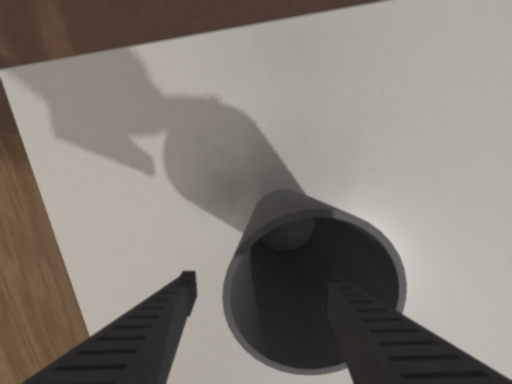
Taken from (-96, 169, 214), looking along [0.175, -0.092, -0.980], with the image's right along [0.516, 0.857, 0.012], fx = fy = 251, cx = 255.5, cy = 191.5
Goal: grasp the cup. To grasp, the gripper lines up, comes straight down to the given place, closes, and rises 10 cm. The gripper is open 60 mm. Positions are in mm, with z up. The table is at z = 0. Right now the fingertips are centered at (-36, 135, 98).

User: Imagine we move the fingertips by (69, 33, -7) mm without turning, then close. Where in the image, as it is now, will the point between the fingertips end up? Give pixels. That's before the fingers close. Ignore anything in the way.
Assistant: (369, 341)

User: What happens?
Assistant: A finger hits the cup on the way in.
